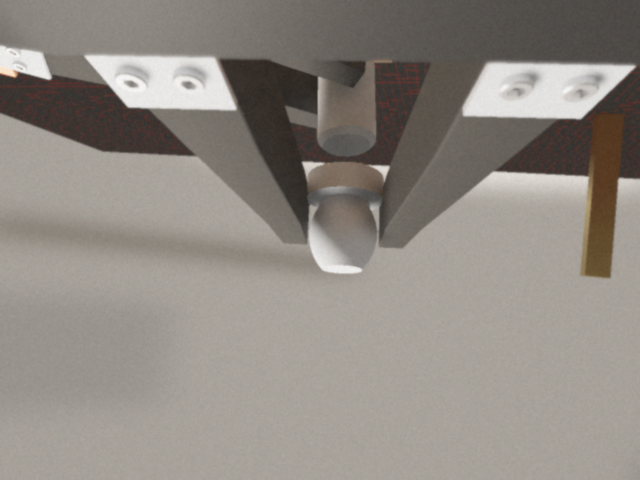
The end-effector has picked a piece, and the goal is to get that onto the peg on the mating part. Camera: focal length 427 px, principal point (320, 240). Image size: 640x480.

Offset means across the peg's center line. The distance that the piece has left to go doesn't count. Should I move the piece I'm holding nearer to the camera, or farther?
I should move it nearer.
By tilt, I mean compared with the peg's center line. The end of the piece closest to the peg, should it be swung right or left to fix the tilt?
It should be swung left.
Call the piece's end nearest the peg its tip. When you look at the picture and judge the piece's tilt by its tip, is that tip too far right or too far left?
The tip is too far right.
